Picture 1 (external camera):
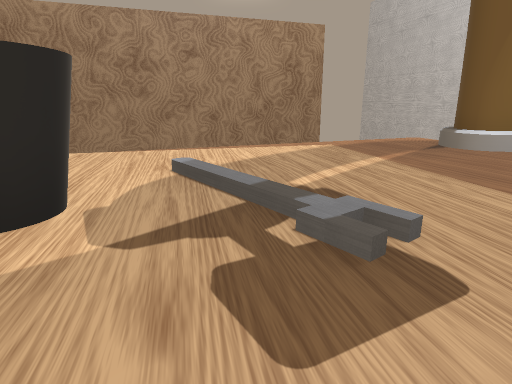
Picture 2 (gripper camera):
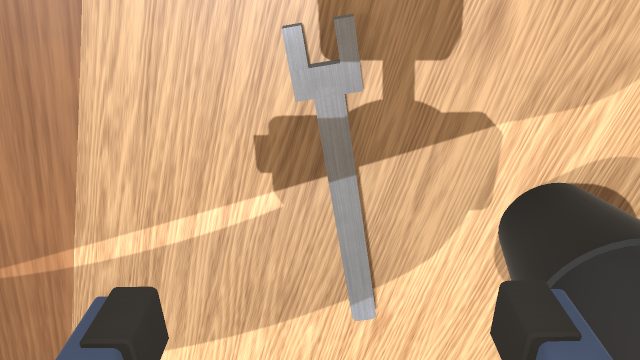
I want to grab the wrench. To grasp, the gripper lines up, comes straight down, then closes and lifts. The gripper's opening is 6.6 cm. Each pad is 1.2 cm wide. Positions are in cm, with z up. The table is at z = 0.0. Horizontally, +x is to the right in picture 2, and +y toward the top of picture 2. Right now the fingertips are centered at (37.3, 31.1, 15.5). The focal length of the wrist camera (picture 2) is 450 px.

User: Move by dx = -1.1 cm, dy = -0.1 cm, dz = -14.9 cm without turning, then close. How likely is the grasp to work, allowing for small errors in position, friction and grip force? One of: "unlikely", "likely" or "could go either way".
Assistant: could go either way

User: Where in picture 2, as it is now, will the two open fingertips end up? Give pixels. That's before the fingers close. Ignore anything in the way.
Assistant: (235, 100) and (368, 97)

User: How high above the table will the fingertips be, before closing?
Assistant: 0.6 cm

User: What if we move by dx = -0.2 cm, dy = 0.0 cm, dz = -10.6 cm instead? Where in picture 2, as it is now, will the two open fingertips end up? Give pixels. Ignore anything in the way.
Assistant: (239, 128) and (400, 124)

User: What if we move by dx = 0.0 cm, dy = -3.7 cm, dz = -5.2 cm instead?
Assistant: (228, 287) and (422, 283)

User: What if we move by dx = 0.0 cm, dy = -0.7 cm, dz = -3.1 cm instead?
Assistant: (204, 251) and (449, 247)

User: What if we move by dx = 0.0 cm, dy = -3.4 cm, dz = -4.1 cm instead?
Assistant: (221, 300) and (430, 297)
